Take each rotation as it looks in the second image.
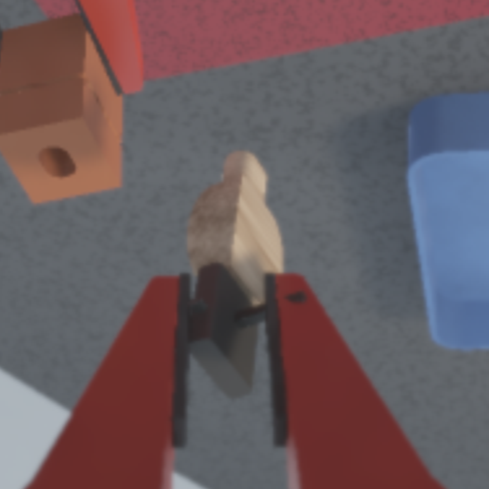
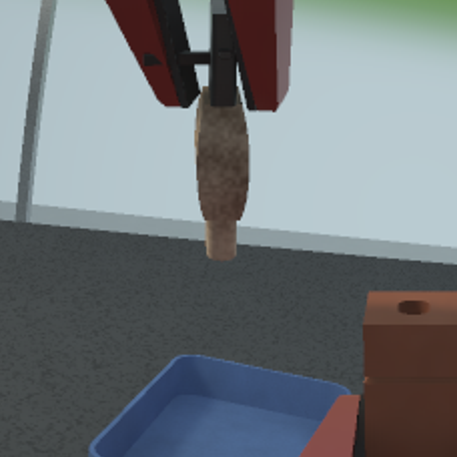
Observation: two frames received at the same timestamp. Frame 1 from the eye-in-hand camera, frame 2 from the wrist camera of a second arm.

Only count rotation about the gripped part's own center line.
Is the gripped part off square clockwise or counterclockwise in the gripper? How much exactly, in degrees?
29 degrees counterclockwise
